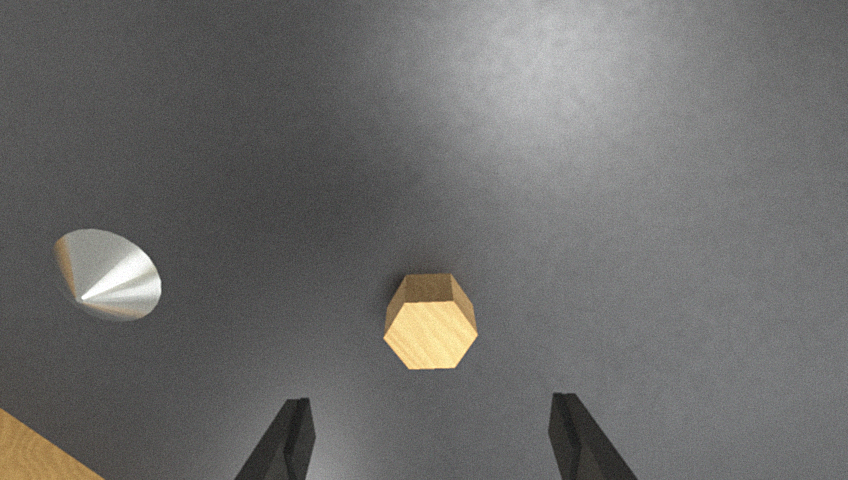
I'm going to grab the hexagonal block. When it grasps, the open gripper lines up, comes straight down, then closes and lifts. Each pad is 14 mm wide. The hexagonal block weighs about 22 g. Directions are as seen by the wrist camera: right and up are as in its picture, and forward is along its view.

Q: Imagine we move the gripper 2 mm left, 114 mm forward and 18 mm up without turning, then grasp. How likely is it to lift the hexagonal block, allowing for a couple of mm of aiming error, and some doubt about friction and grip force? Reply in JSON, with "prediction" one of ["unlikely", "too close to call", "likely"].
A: {"prediction": "too close to call"}
